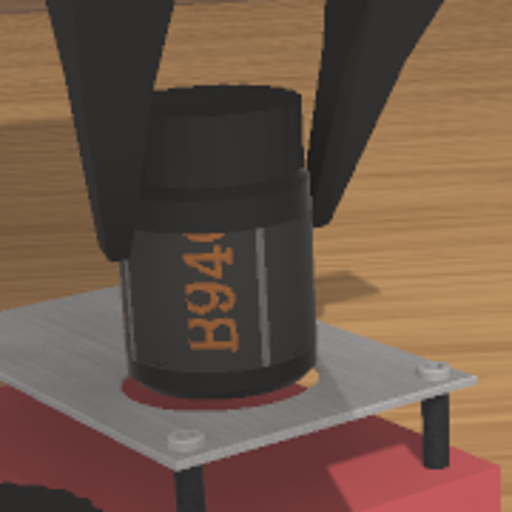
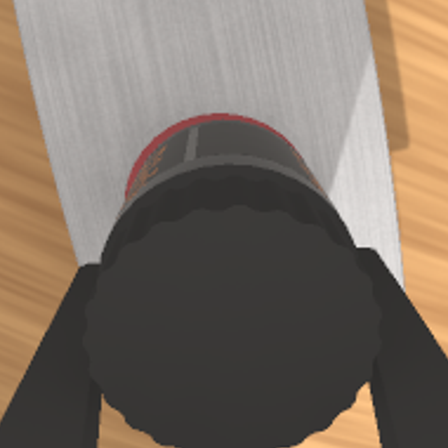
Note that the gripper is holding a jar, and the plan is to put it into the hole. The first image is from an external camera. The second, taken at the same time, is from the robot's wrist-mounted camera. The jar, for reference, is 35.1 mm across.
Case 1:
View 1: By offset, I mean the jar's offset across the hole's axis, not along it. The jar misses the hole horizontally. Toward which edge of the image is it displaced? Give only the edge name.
right
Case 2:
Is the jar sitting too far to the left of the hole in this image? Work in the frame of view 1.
No
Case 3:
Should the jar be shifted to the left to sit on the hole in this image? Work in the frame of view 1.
Yes
